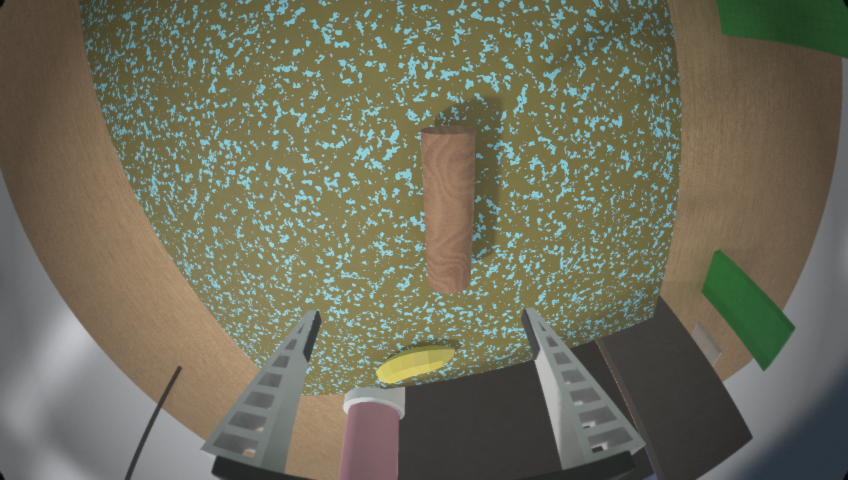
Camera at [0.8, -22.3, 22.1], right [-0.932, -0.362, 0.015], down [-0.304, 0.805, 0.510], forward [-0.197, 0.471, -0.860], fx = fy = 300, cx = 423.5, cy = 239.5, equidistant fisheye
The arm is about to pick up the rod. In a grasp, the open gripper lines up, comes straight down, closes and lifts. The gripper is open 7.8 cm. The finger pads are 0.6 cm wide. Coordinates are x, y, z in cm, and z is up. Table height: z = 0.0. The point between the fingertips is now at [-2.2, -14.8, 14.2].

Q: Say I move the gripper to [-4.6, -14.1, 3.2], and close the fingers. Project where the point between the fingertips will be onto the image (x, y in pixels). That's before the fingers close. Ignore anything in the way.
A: [448, 218]

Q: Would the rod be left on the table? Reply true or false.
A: true
